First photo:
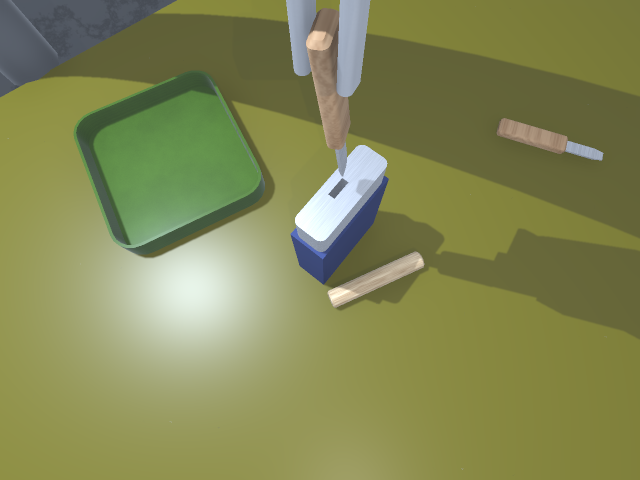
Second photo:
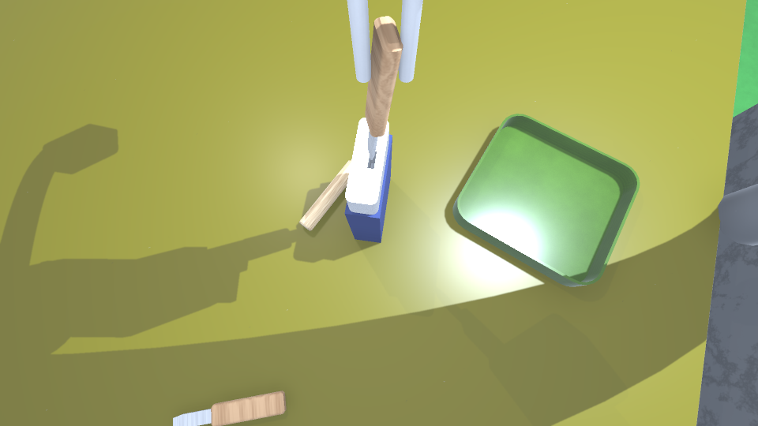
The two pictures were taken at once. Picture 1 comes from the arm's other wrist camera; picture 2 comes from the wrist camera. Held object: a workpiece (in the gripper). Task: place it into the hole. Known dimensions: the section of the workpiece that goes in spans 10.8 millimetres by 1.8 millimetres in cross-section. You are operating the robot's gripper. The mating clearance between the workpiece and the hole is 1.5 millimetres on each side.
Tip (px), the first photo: (344, 170)
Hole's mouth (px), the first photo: (338, 188)
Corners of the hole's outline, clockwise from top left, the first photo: (342, 177), (348, 182), (334, 198), (328, 194)
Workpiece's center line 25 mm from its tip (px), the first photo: (340, 145)
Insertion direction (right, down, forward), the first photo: [0.02, 0.30, 0.96]
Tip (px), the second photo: (370, 155)
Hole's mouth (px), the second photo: (372, 159)
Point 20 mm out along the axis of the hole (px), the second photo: (370, 145)
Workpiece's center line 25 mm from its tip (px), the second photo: (373, 133)
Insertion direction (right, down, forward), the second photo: [0.02, 0.30, 0.96]
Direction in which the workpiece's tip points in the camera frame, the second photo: [-0.10, 0.33, 0.94]
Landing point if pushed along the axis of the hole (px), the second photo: (371, 165)
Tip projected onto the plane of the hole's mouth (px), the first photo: (342, 182)
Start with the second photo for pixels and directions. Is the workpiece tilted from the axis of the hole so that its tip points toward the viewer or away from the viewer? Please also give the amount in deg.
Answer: 1° toward
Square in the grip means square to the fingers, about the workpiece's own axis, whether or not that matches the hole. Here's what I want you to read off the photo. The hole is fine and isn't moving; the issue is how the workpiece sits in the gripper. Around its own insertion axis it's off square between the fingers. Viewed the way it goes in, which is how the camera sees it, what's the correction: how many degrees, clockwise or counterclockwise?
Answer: 15 degrees clockwise
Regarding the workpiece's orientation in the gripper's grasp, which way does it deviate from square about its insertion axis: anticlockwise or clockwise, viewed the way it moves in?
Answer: Anticlockwise
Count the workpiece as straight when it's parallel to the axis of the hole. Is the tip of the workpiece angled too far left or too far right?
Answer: Too far left
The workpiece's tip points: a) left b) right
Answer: a
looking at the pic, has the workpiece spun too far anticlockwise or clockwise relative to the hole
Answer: anticlockwise
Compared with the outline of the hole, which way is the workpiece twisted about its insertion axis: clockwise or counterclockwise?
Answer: It's twisted counterclockwise.
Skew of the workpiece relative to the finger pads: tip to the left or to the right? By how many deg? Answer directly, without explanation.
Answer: 7° left
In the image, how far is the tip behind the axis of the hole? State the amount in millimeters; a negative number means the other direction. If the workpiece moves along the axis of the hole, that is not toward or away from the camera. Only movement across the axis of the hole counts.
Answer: -4.4
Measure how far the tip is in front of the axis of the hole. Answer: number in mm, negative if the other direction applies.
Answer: 4.4
